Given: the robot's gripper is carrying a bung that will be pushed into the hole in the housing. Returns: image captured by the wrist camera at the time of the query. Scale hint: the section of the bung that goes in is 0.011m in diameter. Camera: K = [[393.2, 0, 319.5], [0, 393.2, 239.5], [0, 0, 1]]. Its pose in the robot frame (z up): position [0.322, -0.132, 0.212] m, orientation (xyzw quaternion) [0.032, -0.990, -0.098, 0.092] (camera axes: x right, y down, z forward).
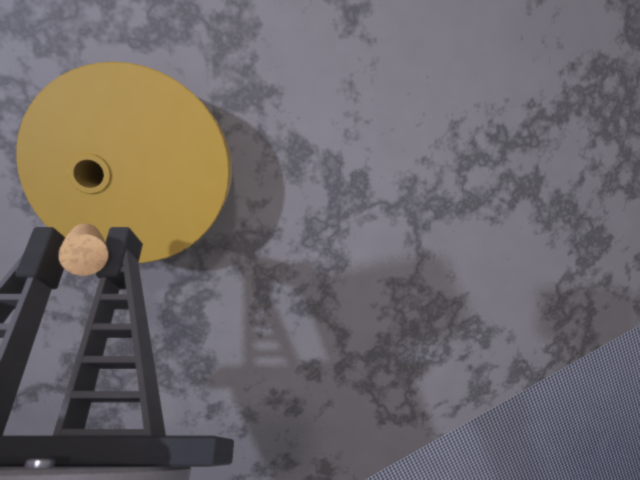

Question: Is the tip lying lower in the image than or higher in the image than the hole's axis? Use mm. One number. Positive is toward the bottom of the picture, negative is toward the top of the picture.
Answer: +21.6

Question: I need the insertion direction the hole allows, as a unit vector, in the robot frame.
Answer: [0.00, 0.00, -1.00]

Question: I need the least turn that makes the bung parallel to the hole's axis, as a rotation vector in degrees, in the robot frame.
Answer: [-2, 19, 0]

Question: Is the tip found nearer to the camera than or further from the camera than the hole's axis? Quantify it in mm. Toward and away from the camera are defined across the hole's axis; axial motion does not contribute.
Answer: Nearer, 2.1 mm

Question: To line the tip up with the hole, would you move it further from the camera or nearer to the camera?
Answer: Further

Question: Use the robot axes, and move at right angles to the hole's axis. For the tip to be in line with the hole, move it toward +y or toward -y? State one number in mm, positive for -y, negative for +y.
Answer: +19.6

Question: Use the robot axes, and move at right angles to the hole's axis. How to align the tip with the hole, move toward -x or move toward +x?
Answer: +x

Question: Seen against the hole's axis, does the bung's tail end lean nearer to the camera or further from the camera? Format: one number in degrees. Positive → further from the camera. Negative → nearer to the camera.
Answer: -19

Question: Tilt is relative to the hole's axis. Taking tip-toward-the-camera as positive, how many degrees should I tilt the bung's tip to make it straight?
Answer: 19 degrees

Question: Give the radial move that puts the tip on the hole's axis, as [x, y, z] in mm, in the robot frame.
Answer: [9.3, -19.6, 0.0]

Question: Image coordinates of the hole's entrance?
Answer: [88, 173]

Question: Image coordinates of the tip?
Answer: [85, 236]

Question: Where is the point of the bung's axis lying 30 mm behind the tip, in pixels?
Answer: [84, 253]

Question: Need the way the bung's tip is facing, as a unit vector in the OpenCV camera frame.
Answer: [-0.49, -0.17, 0.85]

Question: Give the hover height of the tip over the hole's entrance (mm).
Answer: 30.2 mm

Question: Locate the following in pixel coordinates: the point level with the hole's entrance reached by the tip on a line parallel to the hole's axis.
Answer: [114, 222]

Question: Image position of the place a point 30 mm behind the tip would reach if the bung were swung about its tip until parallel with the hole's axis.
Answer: [41, 257]
